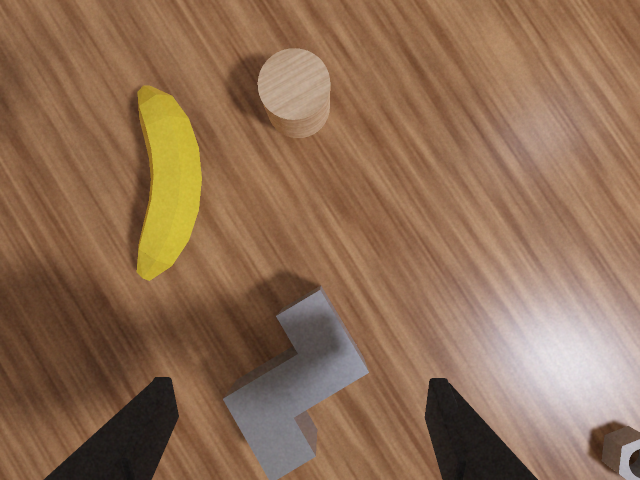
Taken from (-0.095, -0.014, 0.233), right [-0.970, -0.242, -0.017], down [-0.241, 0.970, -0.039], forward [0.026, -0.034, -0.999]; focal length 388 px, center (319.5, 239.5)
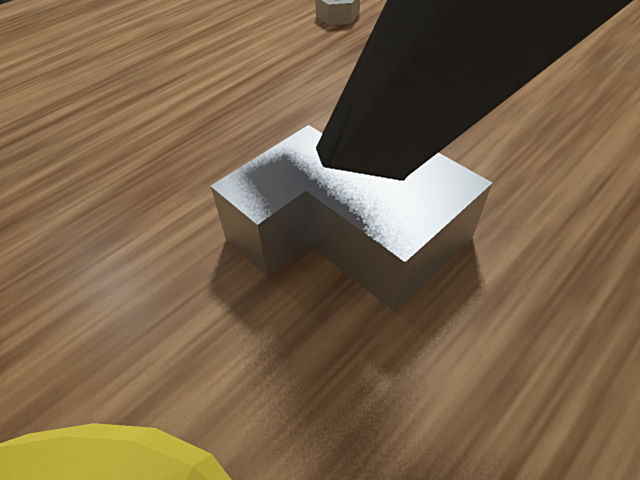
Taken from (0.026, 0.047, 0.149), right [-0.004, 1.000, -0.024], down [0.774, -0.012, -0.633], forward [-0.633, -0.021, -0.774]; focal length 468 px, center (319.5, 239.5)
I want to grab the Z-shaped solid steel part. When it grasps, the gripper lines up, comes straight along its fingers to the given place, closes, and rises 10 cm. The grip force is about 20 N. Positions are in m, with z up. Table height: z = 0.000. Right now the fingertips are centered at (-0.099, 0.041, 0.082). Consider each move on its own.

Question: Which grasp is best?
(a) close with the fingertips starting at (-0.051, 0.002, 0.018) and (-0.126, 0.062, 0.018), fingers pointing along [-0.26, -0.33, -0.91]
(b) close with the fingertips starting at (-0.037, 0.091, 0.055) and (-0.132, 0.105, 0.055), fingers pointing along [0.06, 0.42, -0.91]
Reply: (a)

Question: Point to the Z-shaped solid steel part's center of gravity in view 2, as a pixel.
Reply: (349, 213)
